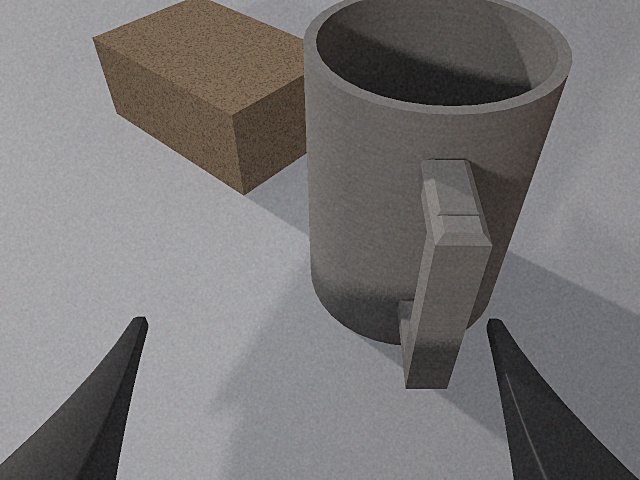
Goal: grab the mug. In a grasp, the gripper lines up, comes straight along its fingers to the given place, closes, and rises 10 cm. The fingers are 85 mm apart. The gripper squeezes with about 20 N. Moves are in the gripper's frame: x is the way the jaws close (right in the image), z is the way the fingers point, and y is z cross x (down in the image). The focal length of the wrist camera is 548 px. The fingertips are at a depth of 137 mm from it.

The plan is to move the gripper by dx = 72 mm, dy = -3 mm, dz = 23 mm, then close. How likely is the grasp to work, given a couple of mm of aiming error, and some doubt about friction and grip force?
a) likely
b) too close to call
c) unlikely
c

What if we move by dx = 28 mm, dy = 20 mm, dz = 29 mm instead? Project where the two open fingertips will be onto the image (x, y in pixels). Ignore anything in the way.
(272, 282) and (546, 283)
